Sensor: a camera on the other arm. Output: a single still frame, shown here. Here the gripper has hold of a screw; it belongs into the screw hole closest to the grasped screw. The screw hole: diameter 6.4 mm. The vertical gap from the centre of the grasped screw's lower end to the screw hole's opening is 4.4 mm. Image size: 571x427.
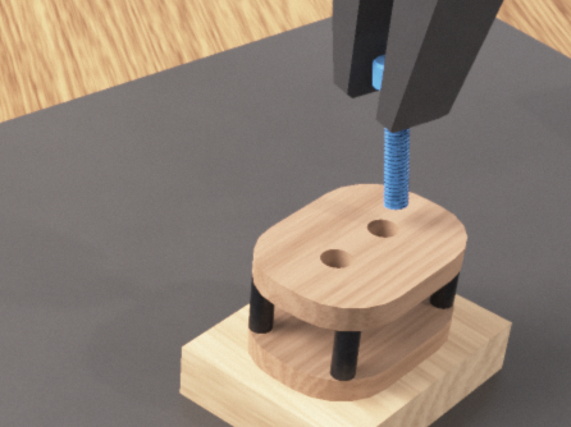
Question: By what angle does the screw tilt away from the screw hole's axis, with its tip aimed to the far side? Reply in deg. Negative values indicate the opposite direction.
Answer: -8
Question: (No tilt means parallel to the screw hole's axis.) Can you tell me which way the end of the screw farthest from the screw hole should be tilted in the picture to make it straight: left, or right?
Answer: Right
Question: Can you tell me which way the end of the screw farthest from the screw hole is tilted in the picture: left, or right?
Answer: Left
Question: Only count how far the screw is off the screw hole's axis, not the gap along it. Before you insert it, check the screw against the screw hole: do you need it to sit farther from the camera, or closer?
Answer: Closer
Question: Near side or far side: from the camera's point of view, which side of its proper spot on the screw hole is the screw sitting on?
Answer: Far side
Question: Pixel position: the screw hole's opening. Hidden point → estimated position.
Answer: [383, 228]
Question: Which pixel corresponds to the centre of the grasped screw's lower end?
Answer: [396, 205]
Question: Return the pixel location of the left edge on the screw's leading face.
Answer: [383, 205]
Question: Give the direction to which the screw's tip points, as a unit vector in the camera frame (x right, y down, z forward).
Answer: [0.06, 0.84, 0.54]
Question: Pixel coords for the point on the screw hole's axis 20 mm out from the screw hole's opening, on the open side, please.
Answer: [395, 139]
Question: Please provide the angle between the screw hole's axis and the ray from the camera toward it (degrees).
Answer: 57
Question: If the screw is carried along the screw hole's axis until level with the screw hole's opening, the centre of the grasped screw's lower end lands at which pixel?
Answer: [393, 224]
